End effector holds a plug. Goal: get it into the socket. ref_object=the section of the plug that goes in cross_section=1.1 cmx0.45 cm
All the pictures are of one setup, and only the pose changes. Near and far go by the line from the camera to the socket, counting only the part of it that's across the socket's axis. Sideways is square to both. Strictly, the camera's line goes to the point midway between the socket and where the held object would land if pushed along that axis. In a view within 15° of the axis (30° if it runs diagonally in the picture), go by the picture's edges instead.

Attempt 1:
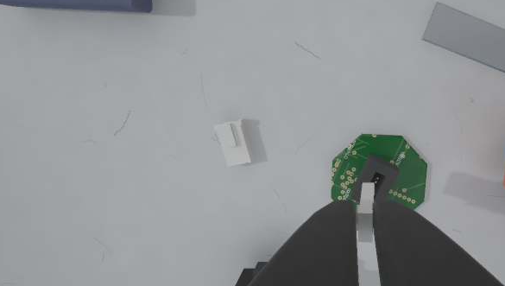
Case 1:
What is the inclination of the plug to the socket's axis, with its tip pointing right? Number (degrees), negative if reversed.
8
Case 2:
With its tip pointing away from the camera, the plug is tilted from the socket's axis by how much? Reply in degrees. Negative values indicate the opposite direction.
-12
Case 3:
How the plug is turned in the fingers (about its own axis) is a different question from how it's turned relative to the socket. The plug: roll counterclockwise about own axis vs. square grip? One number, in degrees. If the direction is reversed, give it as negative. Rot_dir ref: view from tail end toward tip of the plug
1
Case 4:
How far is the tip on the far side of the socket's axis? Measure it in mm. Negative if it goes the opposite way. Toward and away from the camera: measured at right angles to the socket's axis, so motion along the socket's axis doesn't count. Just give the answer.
-3
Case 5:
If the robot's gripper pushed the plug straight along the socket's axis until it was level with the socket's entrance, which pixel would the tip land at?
(366, 179)
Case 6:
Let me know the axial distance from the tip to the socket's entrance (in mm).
17 mm

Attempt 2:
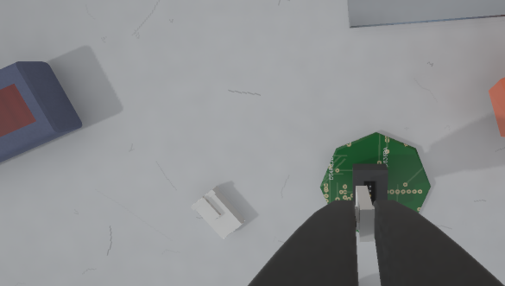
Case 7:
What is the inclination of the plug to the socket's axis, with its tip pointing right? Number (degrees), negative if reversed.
-3
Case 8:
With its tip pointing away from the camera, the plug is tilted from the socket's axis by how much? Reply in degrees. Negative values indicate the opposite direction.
-6
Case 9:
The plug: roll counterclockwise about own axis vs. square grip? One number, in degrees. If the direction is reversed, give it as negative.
0
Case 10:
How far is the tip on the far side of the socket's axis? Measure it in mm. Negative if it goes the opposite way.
0
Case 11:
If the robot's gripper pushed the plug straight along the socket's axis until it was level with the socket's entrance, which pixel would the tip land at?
(360, 194)
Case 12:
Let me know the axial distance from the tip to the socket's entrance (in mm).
3 mm

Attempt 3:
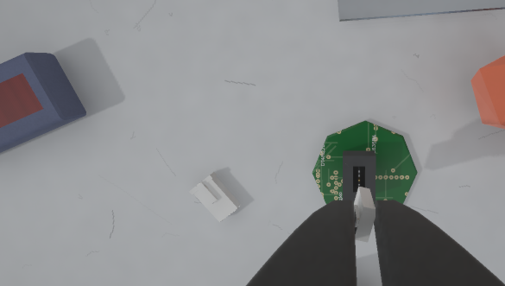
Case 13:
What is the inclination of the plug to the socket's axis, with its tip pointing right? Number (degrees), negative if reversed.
-3
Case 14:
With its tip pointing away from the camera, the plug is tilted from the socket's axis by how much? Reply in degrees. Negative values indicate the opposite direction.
-2
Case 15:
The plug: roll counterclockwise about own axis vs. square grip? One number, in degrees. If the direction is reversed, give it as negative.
-15
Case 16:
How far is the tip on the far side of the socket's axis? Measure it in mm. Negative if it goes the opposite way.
4
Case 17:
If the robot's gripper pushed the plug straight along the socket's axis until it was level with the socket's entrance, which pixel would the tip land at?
(359, 188)
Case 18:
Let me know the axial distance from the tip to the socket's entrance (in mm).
12 mm

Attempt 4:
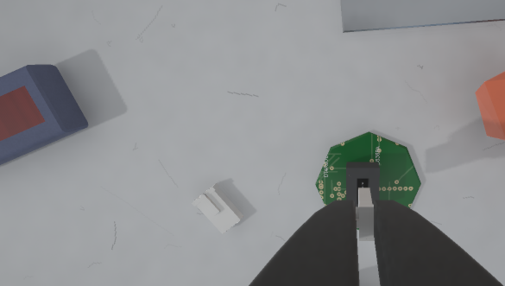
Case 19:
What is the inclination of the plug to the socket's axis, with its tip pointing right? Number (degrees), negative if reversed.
0
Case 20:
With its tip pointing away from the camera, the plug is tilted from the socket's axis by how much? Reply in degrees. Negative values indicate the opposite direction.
0
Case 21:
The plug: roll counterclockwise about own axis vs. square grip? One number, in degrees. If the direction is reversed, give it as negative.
0
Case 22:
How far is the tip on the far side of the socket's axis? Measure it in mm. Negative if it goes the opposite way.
0
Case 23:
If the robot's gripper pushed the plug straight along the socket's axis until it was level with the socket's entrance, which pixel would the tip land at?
(362, 191)
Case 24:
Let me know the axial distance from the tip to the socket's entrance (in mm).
10 mm

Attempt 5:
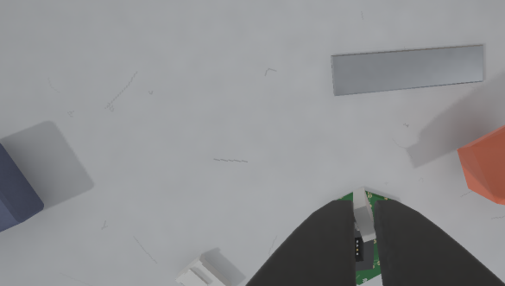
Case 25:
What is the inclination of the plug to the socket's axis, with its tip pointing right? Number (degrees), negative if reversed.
11
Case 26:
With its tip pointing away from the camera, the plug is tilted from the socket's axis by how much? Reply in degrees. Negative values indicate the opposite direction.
5
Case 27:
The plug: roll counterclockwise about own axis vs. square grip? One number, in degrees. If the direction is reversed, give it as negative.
19
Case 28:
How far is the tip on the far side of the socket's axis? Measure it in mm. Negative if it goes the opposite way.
-25
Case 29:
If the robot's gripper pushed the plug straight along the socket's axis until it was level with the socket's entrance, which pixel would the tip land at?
(356, 191)
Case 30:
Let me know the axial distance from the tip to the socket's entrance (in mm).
10 mm
